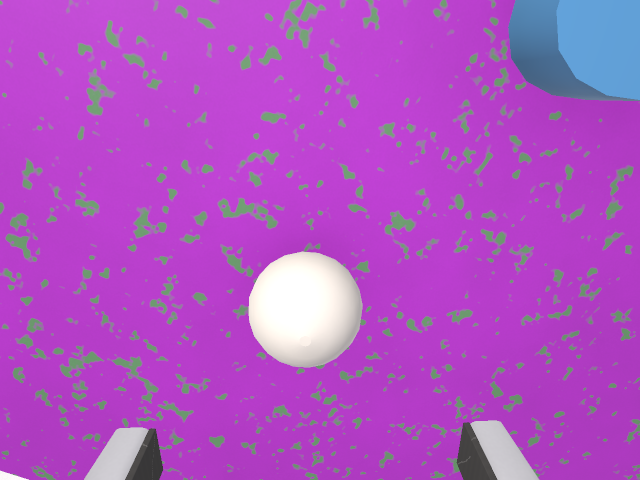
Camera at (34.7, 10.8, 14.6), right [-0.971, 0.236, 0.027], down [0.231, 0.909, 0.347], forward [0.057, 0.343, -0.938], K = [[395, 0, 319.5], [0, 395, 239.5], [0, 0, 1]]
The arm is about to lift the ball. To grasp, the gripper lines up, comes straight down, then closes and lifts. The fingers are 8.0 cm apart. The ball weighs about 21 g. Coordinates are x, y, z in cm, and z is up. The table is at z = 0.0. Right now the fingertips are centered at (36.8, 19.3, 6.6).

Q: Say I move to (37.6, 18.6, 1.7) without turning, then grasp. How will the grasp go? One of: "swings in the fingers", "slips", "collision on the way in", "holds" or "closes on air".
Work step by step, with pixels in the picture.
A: Open fingertips: (179, 329) and (390, 326)
Their height above the table: 1.7 cm
Way in: clear.
The fingers overlap it by 2.3 cm from their tips.
Width at the pads: 3.9 cm
Once gripped, the pads press on it about 10° from head-on.
Weight: about 21 g
Center of mass: (305, 307), 1.1 cm horizontally from the middle of where it's gripped
The pads can hold that.
Answer: holds
